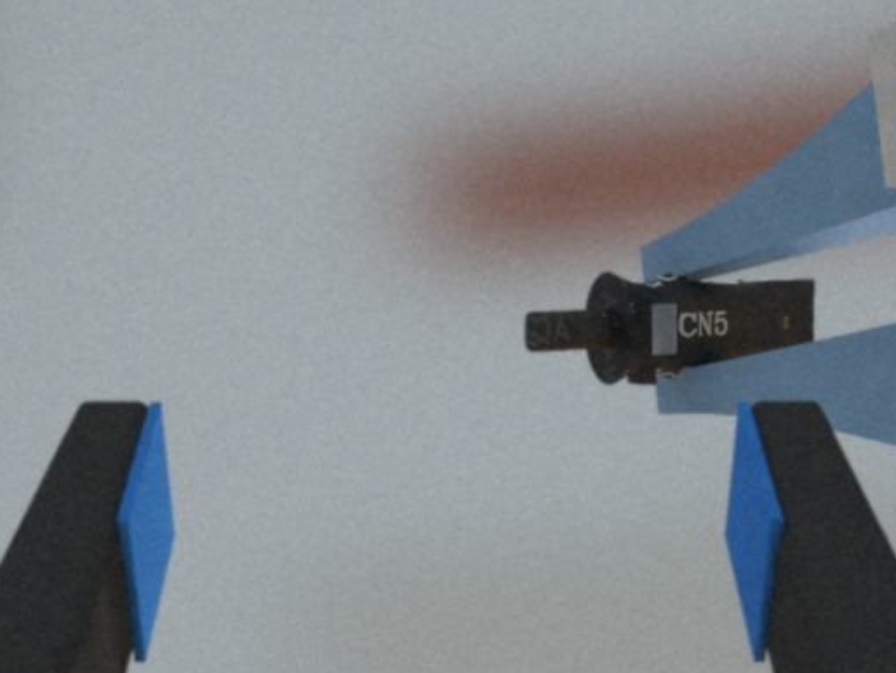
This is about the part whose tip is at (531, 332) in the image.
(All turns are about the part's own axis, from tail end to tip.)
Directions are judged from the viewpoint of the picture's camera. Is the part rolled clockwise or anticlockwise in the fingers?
clockwise
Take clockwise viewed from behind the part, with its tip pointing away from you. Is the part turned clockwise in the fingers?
no
